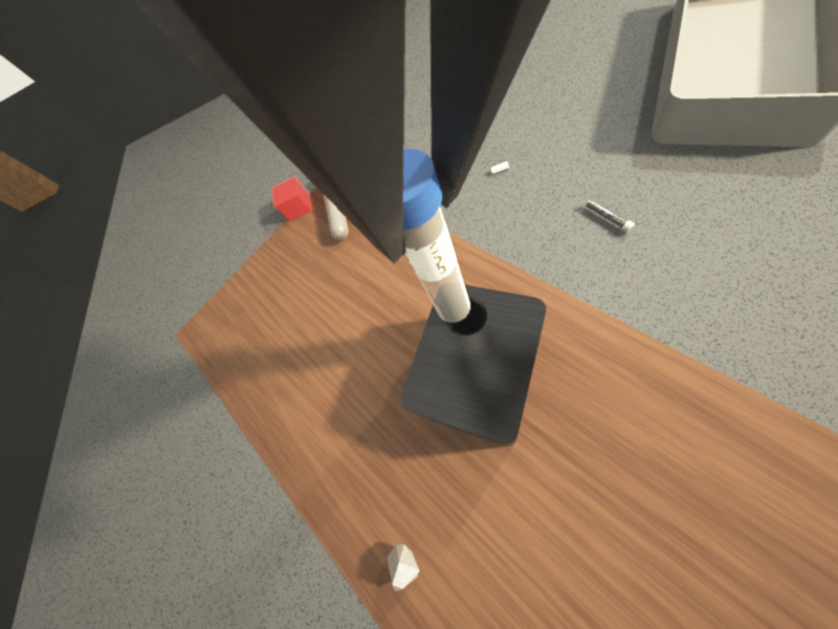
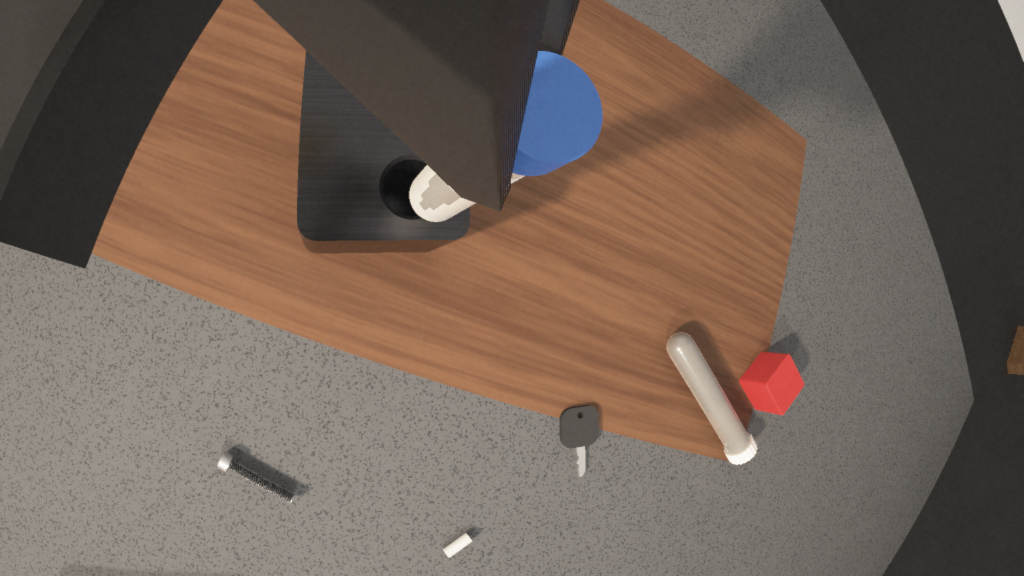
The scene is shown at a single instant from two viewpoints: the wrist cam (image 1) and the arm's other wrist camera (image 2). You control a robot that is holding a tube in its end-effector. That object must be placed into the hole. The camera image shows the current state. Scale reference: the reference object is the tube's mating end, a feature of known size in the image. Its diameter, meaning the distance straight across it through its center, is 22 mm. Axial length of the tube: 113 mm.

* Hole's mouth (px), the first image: (465, 316)
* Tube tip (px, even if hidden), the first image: (453, 307)
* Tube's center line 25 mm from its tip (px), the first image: (446, 290)
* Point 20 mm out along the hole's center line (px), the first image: (461, 303)
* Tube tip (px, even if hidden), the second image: (435, 195)
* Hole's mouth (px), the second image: (412, 186)
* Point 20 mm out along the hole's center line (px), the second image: (421, 175)
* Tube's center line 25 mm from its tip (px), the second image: (449, 183)
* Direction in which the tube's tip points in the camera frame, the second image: [-0.36, 0.02, 0.93]
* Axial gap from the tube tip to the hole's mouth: 0.03 cm
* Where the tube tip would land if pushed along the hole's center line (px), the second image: (435, 196)
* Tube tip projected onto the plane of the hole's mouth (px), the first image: (453, 307)
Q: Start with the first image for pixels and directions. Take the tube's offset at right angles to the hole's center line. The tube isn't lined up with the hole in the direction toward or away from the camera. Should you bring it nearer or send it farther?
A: Nearer
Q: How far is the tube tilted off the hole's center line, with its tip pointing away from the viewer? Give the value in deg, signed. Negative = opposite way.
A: -1
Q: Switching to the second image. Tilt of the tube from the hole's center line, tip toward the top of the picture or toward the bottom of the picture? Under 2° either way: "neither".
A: neither
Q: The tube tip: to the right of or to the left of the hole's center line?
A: Right
